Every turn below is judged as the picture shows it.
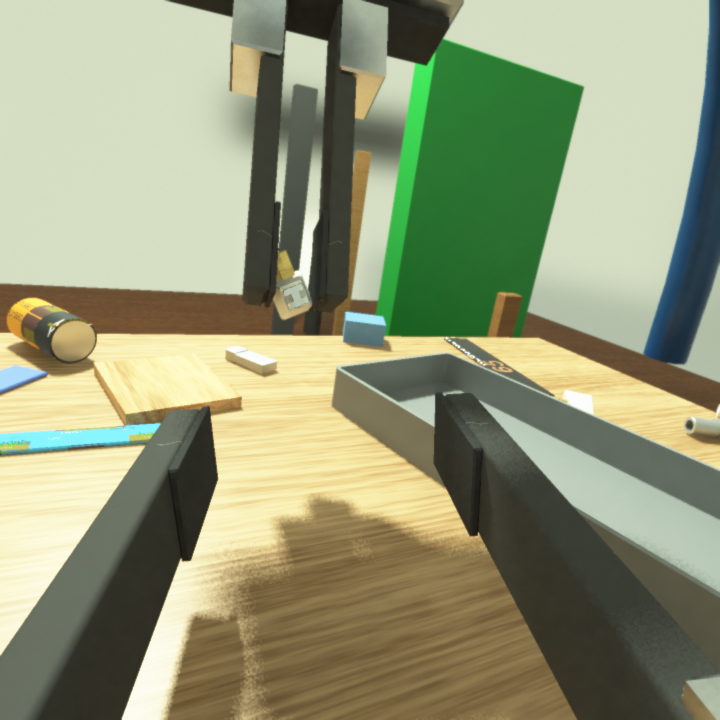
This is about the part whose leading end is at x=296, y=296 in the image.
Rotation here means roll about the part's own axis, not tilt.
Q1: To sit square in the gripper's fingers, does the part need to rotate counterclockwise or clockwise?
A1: Clockwise
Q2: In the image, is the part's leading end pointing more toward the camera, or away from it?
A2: Toward
